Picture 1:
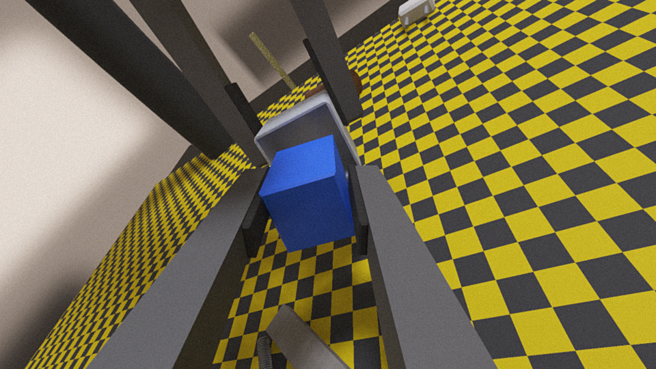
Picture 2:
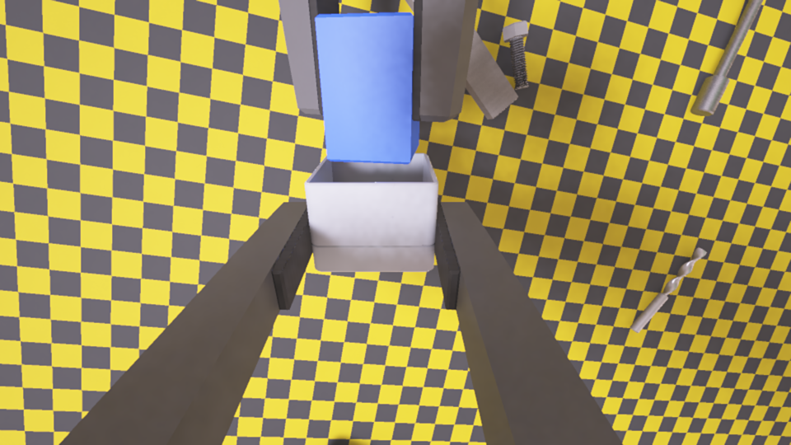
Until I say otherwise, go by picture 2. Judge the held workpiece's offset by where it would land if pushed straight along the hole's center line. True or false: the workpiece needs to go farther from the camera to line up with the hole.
False

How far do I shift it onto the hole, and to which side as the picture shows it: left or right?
1 mm to the left

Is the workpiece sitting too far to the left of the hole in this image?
No
